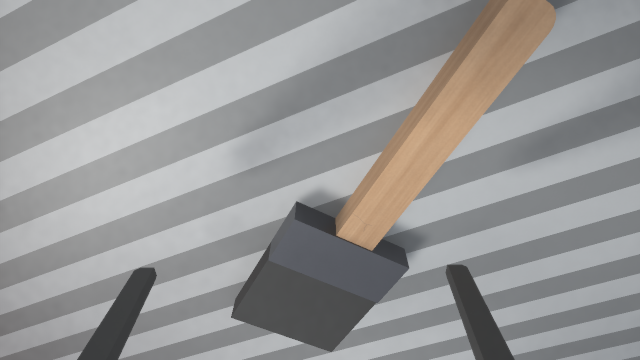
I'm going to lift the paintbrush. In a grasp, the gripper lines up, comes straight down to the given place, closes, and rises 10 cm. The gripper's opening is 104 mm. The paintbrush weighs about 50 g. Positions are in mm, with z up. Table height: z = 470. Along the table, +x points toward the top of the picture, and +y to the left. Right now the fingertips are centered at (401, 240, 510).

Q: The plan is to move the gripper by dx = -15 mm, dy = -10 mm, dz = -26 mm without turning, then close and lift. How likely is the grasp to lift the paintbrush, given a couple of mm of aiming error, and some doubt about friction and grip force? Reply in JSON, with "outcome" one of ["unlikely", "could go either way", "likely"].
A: {"outcome": "could go either way"}

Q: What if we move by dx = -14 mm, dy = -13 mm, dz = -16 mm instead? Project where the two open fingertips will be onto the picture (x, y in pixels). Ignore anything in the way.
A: (209, 267) and (462, 264)

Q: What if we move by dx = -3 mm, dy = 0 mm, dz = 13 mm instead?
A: (144, 306) and (454, 304)

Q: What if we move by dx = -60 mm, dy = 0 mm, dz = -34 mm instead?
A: (205, 308) and (408, 306)

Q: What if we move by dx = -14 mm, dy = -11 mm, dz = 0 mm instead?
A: (192, 298) and (469, 295)

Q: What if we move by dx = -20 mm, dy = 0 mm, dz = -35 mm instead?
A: (192, 248) and (418, 246)
